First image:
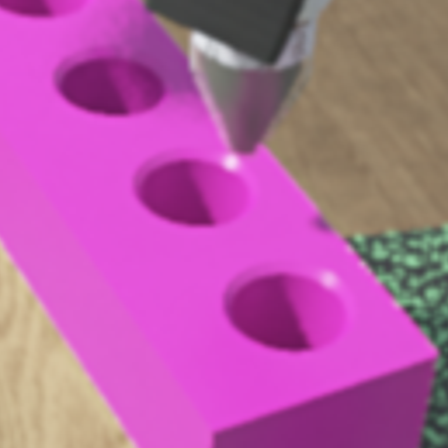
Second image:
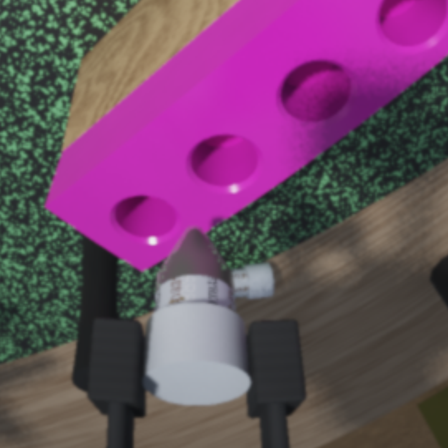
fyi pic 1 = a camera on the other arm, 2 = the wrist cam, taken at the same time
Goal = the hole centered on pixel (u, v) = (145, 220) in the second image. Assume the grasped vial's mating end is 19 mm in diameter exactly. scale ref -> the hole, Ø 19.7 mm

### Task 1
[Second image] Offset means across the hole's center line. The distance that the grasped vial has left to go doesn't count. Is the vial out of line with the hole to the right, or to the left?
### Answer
right

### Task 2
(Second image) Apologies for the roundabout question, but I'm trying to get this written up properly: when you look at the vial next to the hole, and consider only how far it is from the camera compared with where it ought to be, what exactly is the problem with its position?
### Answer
It's too close to the camera

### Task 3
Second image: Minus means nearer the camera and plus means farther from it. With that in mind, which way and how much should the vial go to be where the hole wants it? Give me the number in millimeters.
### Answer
+14.8 mm
